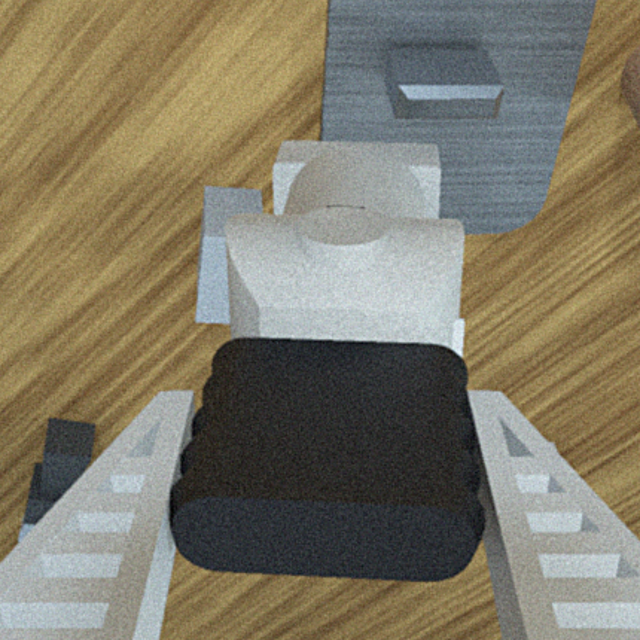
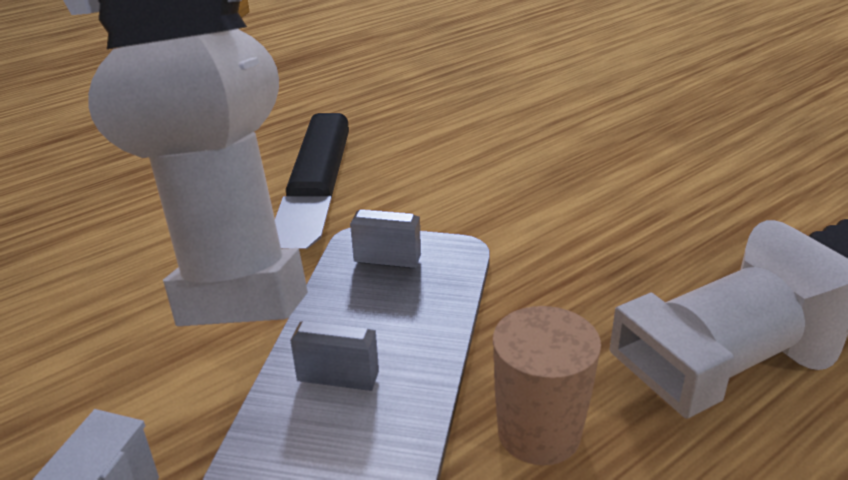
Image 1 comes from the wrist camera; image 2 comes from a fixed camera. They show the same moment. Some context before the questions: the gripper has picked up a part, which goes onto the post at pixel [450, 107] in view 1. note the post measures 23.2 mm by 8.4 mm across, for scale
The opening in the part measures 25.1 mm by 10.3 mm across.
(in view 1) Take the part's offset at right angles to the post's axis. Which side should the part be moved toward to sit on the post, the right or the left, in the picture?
right

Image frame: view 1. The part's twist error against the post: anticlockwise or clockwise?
The twist error is anticlockwise.

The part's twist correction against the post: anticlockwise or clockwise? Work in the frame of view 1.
The twist correction is clockwise.

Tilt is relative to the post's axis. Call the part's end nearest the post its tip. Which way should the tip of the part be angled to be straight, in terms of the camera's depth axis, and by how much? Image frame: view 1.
Toward the camera, 16°

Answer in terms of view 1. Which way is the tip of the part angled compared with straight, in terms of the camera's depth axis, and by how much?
Away from the camera, 16°

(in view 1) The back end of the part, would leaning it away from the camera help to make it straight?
Yes

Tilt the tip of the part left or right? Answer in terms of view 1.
Left

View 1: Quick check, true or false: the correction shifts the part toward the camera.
True

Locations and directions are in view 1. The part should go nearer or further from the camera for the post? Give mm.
Nearer, 2.4 mm.
